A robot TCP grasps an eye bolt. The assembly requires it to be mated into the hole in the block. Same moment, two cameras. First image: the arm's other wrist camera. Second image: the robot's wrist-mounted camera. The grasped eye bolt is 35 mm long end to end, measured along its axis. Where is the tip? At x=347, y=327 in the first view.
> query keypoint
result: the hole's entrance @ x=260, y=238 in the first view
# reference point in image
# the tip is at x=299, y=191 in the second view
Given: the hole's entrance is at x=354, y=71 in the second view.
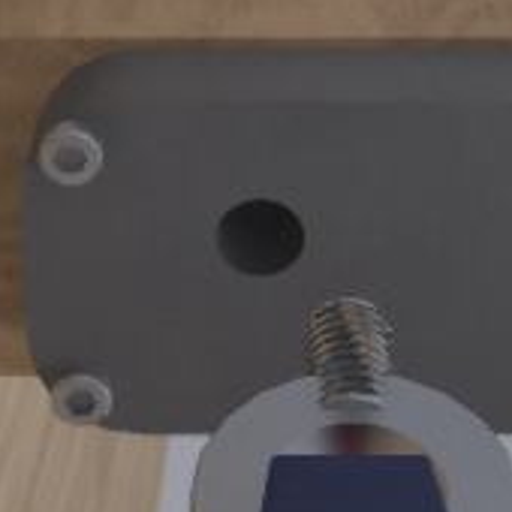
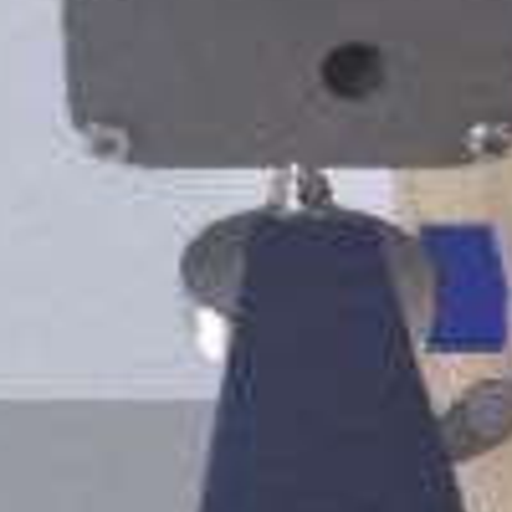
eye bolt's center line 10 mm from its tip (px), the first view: x=351, y=410
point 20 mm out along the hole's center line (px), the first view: x=259, y=353
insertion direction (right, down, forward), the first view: [0.00, -0.35, 0.94]
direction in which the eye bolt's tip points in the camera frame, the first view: [0.00, -0.50, 0.86]
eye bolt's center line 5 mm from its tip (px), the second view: x=300, y=211
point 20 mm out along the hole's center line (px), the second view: x=366, y=161
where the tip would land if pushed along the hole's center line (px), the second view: x=294, y=93
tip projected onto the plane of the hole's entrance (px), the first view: x=339, y=208

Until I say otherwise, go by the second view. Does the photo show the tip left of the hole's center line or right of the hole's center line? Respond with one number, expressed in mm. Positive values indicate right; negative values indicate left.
-8.4

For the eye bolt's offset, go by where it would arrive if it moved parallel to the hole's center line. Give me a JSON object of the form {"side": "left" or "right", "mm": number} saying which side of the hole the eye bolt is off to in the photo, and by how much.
{"side": "left", "mm": 8.4}

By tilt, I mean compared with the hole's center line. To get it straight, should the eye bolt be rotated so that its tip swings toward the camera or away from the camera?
Toward the camera

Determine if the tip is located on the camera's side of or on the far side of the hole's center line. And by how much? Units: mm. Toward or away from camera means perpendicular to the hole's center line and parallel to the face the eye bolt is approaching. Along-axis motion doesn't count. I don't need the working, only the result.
far side, 2.7 mm

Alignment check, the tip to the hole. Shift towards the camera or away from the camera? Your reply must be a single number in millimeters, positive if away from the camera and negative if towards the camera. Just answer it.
-2.7
